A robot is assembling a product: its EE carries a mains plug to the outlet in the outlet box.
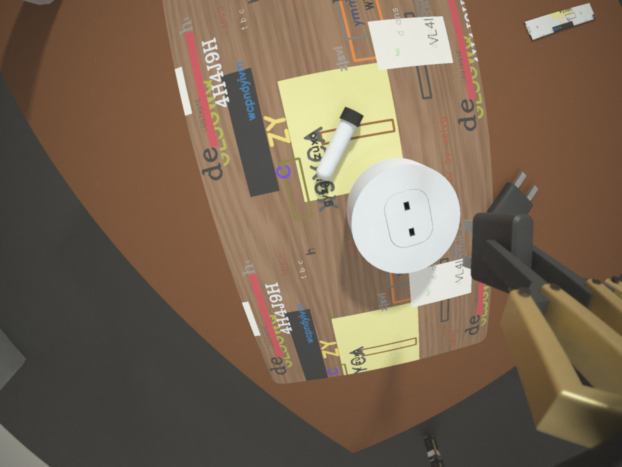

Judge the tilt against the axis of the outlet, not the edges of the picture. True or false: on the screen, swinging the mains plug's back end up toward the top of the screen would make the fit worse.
True

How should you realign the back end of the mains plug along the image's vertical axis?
Tilt it down

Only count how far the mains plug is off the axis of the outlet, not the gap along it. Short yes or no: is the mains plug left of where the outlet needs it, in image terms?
No

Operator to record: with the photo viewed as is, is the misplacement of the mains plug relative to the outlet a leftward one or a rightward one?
Rightward

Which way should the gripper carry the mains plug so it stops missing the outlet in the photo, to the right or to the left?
It should carry it to the left.

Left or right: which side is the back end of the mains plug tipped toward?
Right

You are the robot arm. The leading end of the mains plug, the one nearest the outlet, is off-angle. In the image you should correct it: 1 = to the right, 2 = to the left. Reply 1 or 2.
1

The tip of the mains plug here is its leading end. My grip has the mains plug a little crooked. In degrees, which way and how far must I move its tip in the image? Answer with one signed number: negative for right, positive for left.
-5°

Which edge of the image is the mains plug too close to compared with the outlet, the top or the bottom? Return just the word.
top

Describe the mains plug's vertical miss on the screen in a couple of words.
Too far up

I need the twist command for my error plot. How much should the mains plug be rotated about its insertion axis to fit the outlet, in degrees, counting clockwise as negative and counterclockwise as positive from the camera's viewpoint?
17°

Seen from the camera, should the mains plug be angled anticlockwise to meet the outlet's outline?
Yes

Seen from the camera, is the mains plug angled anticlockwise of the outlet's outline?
No
